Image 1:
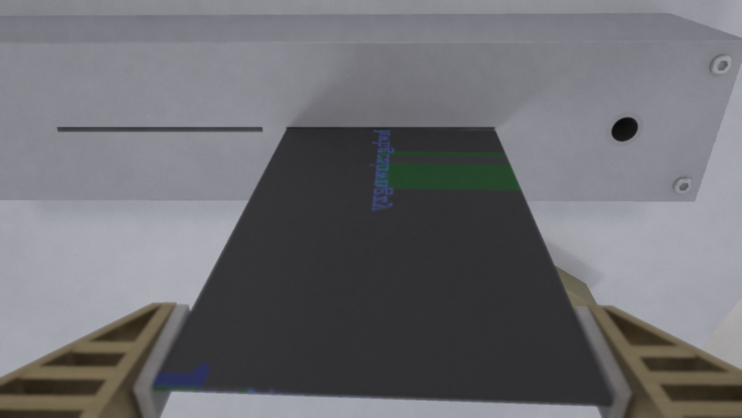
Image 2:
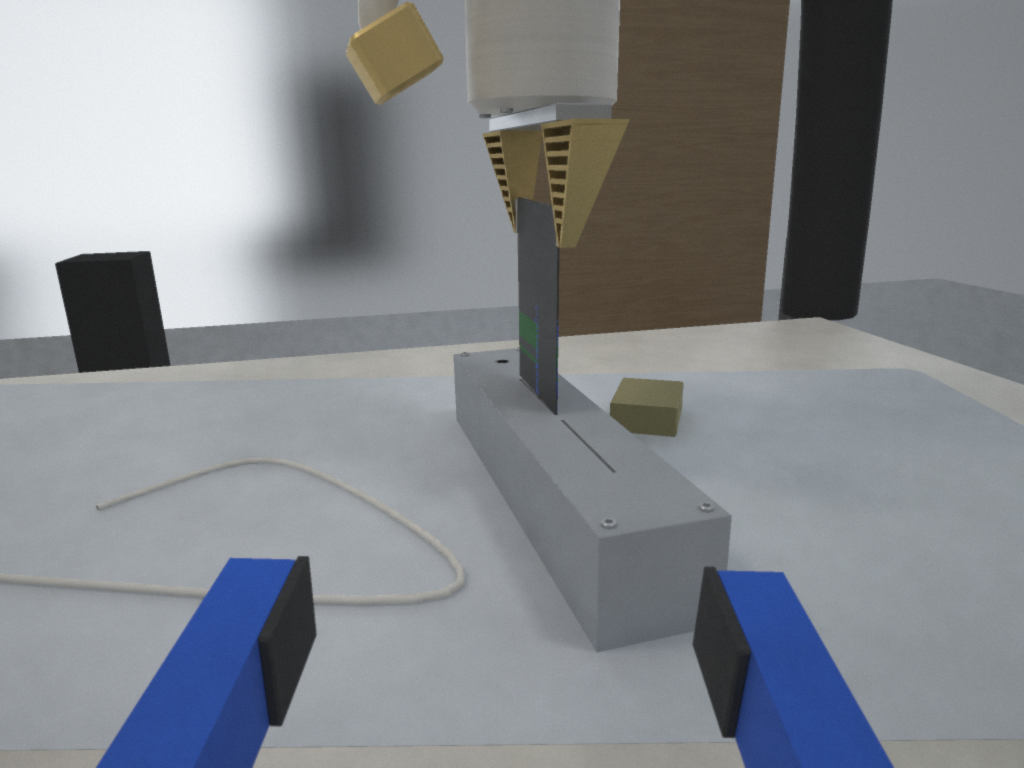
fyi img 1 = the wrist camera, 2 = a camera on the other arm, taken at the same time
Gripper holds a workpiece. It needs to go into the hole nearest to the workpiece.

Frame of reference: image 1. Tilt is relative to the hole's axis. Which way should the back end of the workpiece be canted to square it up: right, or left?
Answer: It should be canted right.

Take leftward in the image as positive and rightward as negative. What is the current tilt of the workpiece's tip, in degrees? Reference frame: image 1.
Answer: -2°
